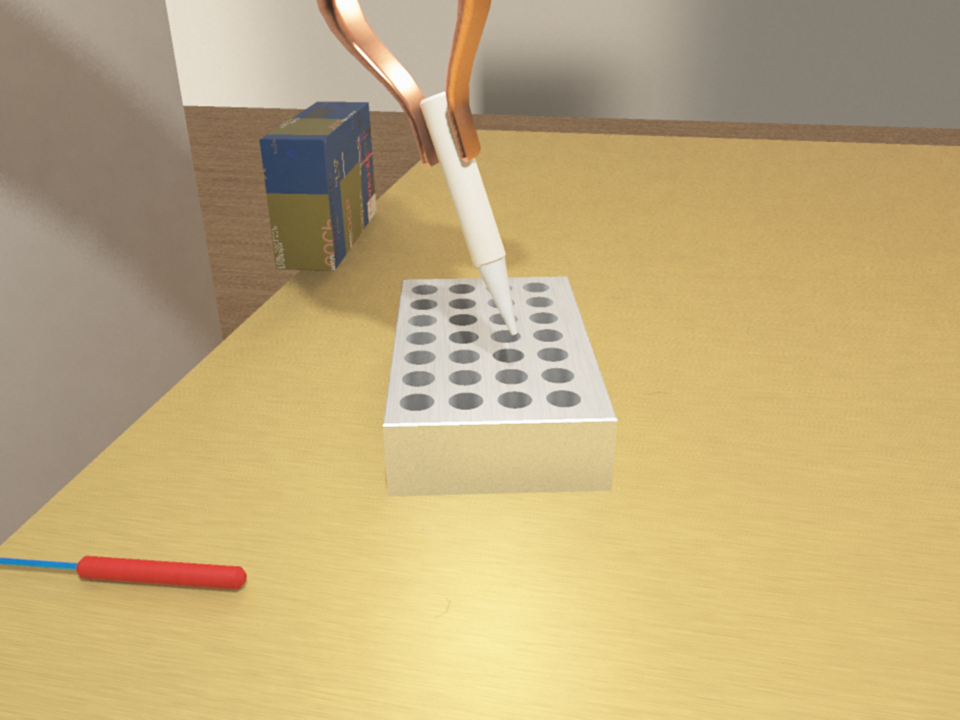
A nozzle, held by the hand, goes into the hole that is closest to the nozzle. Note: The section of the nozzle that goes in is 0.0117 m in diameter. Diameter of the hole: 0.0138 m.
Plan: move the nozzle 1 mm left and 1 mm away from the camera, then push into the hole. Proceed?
Not yet. Swing the nozzle's back end 18.4° right and 11.7° toward the camera, pivoting on its tip. Then make that move, and guide it straight in.
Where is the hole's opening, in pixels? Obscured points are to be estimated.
[511, 376]
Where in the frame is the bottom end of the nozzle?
[514, 333]
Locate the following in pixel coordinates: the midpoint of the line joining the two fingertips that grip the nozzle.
[453, 161]
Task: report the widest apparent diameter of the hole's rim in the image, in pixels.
33 px
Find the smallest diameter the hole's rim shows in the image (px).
16 px
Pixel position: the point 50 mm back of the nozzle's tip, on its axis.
[474, 213]
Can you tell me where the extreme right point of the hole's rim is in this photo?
[528, 376]
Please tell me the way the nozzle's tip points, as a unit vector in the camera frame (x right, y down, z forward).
[0.31, 0.92, 0.24]
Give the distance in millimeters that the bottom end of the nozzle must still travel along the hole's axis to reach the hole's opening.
20 mm
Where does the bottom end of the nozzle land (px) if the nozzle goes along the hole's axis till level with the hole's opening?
[513, 377]
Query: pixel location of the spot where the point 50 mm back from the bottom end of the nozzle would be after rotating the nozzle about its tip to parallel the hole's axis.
[515, 212]
